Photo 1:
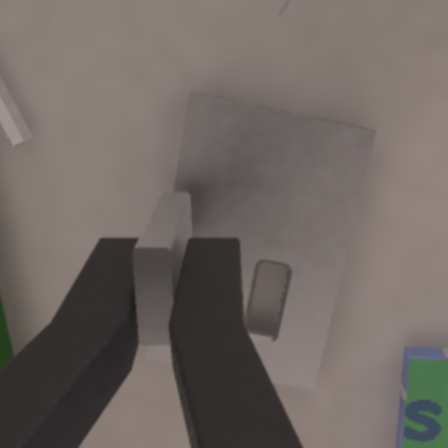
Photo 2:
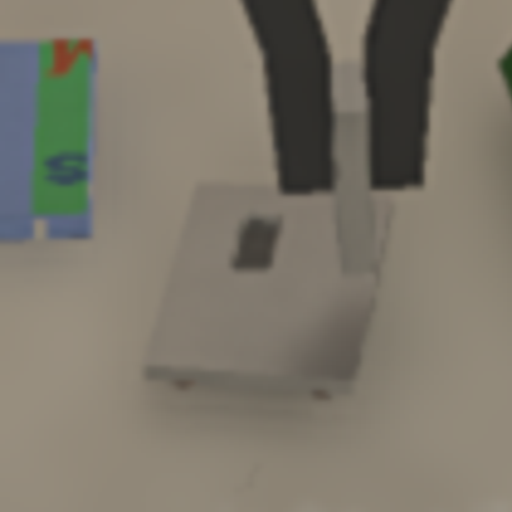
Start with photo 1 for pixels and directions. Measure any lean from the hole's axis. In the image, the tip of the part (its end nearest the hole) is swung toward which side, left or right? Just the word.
left

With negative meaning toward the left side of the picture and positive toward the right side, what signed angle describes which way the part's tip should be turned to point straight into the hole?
+2°

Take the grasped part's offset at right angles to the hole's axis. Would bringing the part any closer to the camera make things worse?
Yes

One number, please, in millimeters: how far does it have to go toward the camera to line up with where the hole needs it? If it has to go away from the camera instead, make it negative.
-11.6 mm

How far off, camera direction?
11.6 mm too close to the camera.

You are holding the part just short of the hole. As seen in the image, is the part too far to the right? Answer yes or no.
No

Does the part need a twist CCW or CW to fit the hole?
It needs a 12° twist CW.

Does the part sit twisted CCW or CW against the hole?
It sits twisted 12° CCW.
